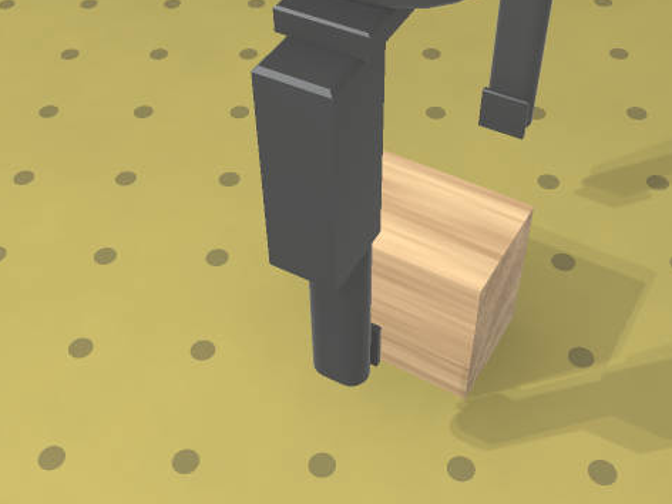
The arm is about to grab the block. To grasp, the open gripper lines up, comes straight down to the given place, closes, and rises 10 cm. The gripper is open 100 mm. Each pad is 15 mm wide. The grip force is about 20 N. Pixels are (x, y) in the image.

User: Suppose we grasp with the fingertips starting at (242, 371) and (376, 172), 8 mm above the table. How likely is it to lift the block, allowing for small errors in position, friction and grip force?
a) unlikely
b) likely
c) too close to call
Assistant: a
